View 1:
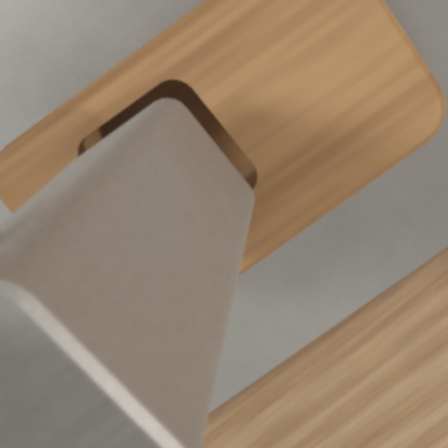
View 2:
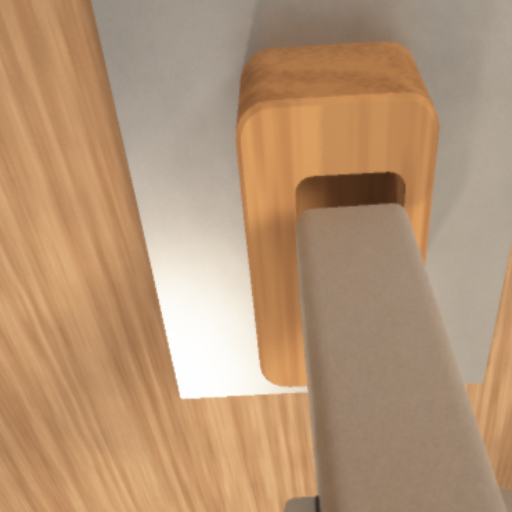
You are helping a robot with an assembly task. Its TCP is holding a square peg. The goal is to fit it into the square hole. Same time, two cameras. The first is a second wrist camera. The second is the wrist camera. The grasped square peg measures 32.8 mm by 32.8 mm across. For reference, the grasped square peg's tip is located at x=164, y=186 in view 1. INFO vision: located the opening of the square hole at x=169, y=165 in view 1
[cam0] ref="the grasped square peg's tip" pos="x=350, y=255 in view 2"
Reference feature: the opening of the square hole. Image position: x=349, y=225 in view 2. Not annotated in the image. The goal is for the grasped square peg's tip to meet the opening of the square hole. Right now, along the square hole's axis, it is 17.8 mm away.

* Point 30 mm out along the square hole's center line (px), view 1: x=154, y=195
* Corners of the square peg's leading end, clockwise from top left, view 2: x=298, y=211, x=403, y=204, x=397, y=294, x=302, y=300
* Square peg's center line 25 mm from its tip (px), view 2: x=359, y=301
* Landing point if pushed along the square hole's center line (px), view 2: x=346, y=226
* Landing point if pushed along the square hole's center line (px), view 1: x=172, y=169
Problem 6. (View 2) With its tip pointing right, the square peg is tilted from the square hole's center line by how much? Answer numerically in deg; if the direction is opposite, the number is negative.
-1
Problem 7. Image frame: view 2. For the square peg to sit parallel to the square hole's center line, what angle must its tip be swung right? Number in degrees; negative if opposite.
1
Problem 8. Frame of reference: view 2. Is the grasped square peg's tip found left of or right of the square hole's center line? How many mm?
1 mm left
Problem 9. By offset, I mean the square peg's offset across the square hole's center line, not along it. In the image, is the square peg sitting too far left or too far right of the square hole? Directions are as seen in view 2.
Left
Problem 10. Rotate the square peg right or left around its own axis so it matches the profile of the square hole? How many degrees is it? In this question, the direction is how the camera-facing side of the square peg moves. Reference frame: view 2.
0°
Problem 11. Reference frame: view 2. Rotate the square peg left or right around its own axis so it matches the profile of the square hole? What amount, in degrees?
0°
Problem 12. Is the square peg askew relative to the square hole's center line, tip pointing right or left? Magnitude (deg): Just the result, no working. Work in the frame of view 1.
1° right
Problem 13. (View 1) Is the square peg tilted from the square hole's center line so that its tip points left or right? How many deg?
1° right
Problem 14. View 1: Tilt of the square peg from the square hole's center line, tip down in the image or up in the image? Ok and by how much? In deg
1° down
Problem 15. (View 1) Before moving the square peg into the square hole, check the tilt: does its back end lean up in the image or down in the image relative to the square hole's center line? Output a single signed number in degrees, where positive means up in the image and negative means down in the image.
1
